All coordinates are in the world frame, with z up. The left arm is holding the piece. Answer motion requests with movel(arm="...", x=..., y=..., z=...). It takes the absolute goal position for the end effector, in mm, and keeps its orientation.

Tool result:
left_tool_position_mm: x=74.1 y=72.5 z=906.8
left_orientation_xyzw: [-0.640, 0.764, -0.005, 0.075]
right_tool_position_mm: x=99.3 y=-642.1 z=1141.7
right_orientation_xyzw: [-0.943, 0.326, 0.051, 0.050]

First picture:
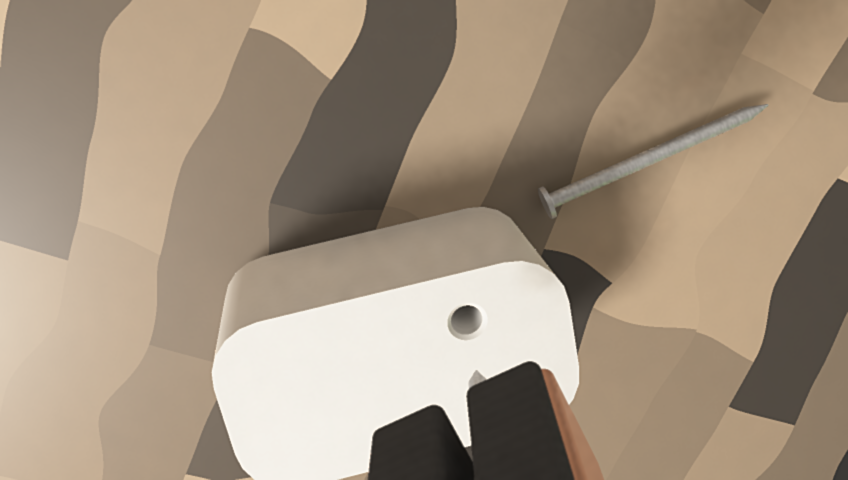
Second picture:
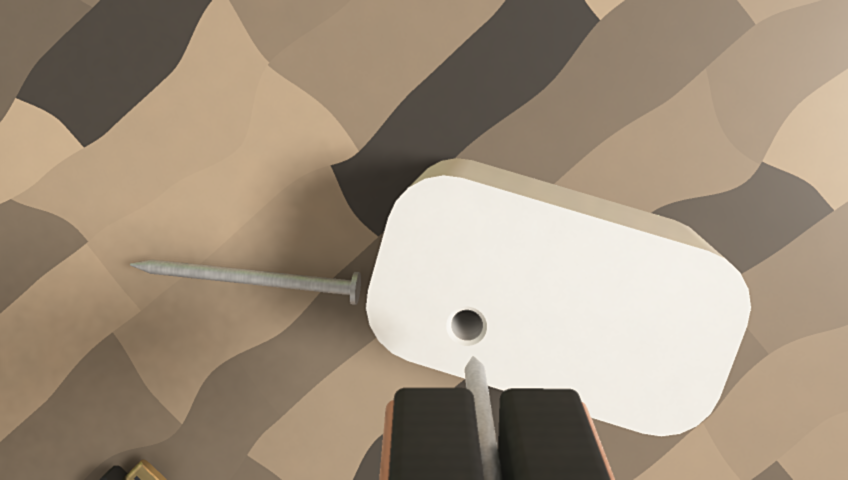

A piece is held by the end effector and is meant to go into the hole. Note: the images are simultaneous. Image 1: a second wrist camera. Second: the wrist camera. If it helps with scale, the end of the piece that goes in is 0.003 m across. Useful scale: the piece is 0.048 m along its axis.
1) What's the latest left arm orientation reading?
[-0.640, 0.764, -0.005, 0.075]
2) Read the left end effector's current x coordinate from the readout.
74.1
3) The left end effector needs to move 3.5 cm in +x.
movel(arm="left", x=109.1, y=72.5, z=906.8)
